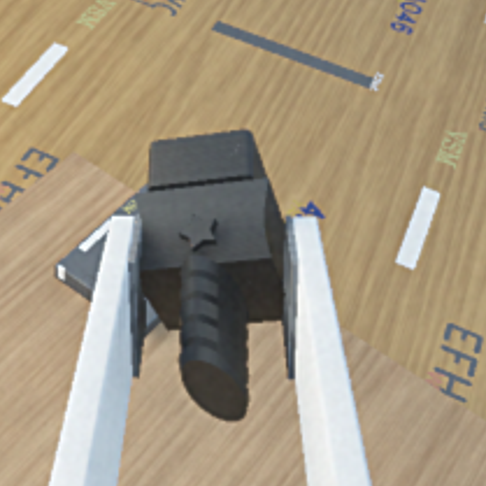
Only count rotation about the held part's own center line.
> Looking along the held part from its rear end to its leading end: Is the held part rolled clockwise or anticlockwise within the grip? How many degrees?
Anticlockwise, 13°
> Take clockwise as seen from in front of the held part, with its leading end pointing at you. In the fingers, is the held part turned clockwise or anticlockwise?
Clockwise
